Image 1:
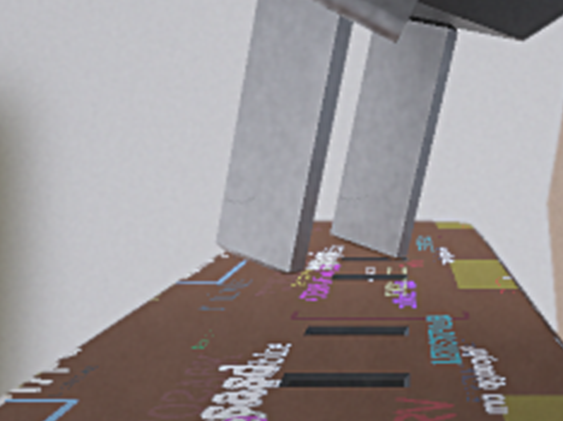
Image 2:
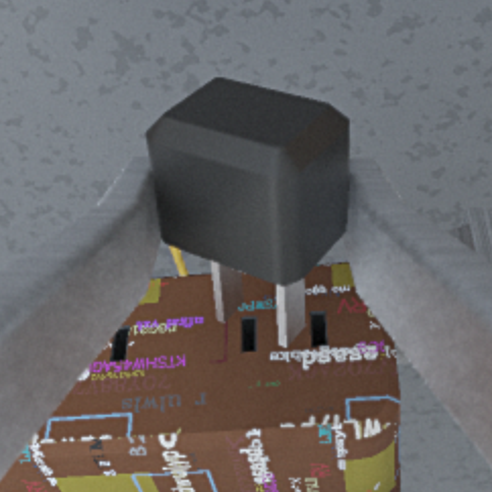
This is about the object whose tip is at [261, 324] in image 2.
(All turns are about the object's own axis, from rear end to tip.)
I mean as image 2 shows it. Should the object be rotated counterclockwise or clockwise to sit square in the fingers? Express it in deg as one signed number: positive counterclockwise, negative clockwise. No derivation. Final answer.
33

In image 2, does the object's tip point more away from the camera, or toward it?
Away
